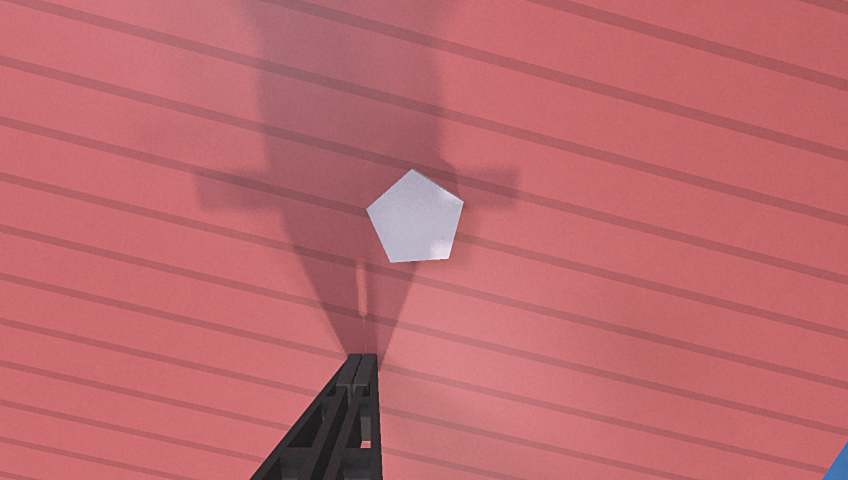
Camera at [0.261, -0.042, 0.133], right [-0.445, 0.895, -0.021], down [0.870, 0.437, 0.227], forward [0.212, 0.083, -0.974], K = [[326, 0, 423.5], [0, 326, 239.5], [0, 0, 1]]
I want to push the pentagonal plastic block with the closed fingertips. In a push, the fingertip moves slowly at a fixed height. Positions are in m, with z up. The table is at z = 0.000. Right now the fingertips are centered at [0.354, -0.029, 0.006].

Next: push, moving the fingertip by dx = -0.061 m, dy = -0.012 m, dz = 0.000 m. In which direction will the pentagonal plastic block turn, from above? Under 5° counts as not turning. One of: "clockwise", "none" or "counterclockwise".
clockwise
